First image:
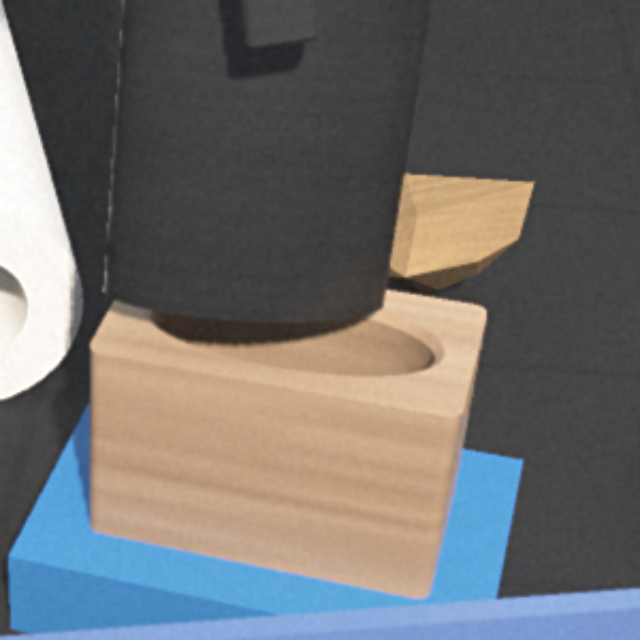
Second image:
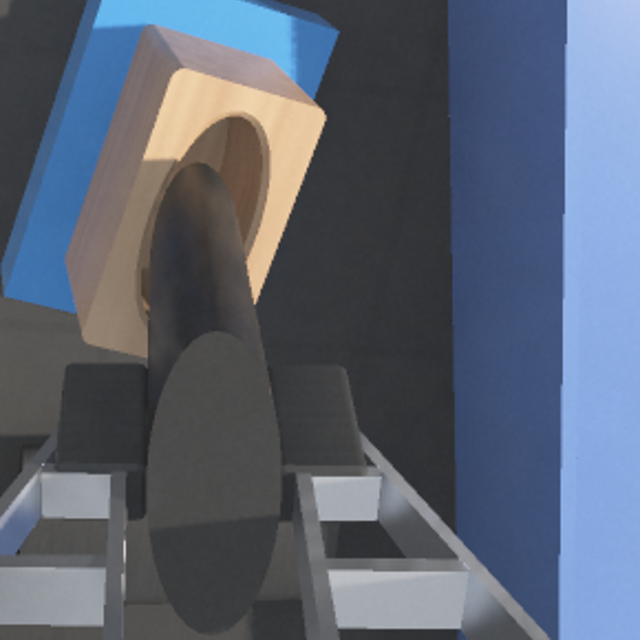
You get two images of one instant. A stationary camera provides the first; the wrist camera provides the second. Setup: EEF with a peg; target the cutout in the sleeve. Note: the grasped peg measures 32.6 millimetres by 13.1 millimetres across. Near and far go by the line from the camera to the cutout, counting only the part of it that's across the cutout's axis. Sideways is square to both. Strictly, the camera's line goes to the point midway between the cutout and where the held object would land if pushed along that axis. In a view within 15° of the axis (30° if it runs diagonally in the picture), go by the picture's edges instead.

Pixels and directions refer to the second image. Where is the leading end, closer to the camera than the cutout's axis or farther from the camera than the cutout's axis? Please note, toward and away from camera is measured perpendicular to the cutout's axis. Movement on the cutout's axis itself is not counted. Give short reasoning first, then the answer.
The second image: leading end at [195, 274], cutout at [202, 227]
The first image: leading end at [244, 297], cutout at [290, 328]
Let g be the gap along the axis, d the offset away from the second image's camera, and s the offset to the right in the second image
s ≈ -3.7 mm
In the second image it looks 5.3 mm out along the axis: 0.42 g + 0.91 d + 0.02 s = 5.3
In the first image it looks 3.2 mm out along the axis: 0.83 g - 0.31 d - 0.46 s = 3.2
Solving: g = 3.4 mm, d = 4.3 mm
Final answer: farther
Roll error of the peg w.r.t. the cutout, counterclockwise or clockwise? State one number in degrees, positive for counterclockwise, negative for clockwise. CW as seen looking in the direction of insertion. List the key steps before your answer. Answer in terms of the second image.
Across its leading end, its midline runs from [149, 273] to [242, 274]
Matched to the cutout, that would run from [151, 260] to [239, 287]
So it's rolled about 18° counterclockwise
Final answer: 18
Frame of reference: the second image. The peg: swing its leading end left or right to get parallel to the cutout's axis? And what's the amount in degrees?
left, 7°
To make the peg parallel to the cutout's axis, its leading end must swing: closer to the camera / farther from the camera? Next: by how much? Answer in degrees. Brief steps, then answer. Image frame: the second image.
Leading end at [195, 274]
50 mm back along its center line: [210, 450]
If it were straight, that would be at [287, 471]
The difference has a component of 49.1 px closer to the camera
At about 8.3 px/mm, that's 49.1 / 8.3 = 5.9 mm
Its rear end leans asin(5.9 / 50) = 7° that way, so its leading end points farther from the camera
Final answer: closer, 7°
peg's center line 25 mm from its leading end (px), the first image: [267, 85]
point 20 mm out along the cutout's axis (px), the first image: [305, 176]
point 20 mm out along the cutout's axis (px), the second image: [233, 286]
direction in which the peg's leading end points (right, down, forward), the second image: [0.00, -0.24, 0.97]
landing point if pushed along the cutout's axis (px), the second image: [191, 264]
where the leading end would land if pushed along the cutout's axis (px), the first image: [242, 321]
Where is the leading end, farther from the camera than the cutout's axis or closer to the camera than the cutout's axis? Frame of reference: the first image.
farther
